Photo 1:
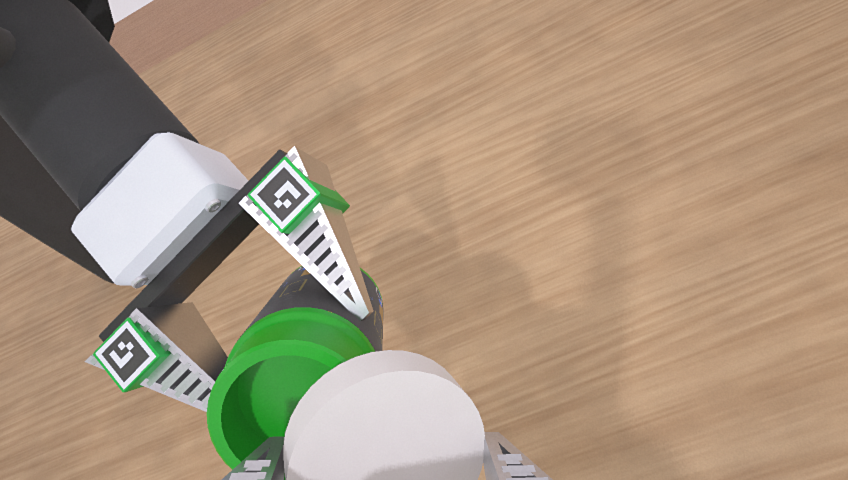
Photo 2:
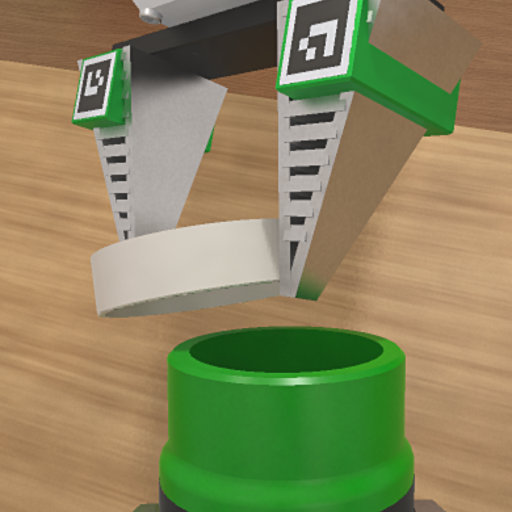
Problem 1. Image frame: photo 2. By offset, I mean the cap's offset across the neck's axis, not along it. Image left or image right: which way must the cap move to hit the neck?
Image right
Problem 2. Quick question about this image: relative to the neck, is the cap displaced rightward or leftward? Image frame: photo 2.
It's displaced leftward.
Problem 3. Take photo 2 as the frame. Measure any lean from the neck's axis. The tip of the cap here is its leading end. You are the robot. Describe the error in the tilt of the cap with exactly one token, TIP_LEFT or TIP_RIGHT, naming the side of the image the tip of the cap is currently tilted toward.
TIP_RIGHT
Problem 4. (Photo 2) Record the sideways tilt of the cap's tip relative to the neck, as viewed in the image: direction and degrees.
Right, 8°
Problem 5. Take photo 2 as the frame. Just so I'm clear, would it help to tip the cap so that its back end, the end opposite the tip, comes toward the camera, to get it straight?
Yes
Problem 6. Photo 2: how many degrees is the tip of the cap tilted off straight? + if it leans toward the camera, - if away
+13°
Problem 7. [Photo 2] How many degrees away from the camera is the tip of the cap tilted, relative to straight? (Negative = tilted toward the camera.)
-13°
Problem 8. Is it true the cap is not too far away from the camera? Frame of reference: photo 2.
No
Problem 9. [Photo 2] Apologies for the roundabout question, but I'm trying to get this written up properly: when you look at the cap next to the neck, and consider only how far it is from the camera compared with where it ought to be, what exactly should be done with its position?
Move it closer to the camera
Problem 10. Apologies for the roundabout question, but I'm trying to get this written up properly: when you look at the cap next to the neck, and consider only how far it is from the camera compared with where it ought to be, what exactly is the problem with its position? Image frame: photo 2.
It's too far from the camera
